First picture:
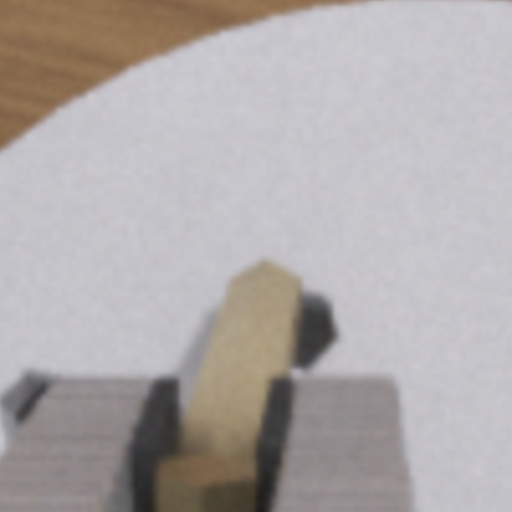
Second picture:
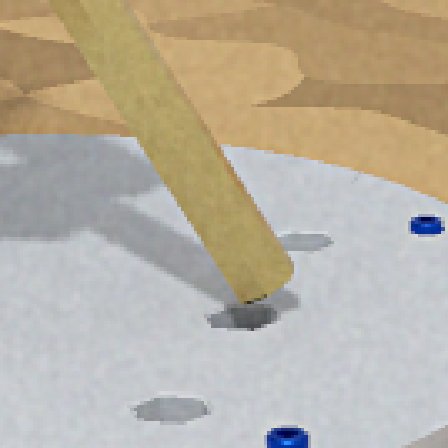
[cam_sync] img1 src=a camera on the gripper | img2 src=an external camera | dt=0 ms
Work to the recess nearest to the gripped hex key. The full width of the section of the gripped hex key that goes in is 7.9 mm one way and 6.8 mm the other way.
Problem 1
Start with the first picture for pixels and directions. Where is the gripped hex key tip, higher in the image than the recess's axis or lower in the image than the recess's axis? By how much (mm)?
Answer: Higher, 2.6 mm
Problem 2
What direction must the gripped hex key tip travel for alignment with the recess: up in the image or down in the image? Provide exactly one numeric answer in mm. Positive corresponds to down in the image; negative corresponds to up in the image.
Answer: 2.6
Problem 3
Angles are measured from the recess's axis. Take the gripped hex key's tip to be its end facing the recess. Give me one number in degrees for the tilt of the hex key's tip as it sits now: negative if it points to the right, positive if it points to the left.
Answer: +9°
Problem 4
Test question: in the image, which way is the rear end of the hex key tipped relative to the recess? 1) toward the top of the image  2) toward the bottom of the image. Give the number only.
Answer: 2
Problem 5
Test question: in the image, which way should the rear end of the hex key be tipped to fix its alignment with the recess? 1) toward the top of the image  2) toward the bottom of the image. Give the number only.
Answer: 1
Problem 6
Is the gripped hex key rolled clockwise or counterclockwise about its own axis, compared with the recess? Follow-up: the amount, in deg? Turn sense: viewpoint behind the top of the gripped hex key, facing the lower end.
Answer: Clockwise, 17°
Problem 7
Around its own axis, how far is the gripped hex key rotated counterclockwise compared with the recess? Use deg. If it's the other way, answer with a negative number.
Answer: -17
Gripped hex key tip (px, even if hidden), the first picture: (266, 296)
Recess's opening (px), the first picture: (295, 329)
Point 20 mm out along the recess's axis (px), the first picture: (242, 270)
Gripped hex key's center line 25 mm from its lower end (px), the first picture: (249, 362)
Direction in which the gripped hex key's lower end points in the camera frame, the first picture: [0.02, -0.29, 0.96]
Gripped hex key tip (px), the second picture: (270, 288)
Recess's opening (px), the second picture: (242, 316)
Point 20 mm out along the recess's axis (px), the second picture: (237, 146)
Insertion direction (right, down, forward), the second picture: [0.04, 0.97, 0.23]
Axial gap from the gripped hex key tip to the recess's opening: 3.1 mm
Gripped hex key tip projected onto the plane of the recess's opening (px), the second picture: (271, 313)
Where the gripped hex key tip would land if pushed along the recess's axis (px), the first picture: (274, 305)
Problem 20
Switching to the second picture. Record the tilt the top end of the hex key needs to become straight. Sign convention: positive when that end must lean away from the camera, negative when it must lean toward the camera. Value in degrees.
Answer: -7°
